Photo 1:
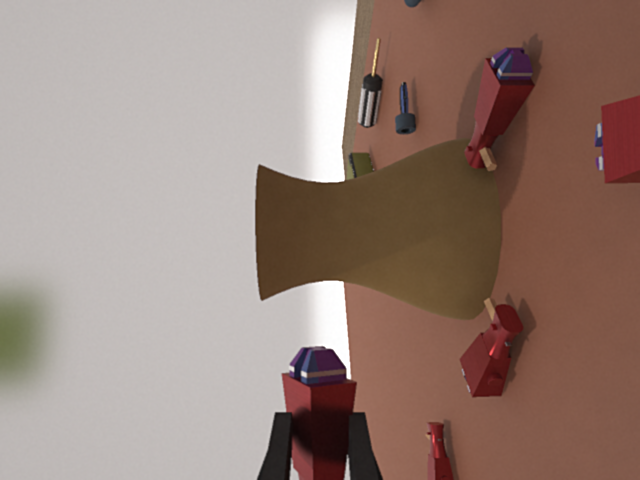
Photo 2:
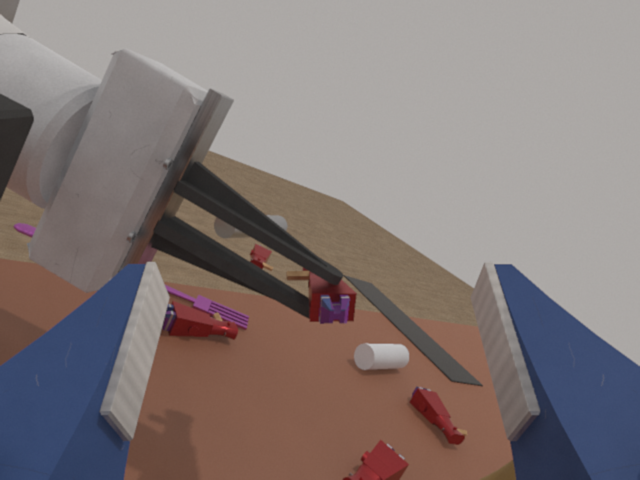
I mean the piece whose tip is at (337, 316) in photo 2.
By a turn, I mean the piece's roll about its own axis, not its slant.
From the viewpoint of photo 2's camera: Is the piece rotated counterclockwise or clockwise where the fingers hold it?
counterclockwise

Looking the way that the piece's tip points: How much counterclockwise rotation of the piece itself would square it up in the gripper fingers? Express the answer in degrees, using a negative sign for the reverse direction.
26
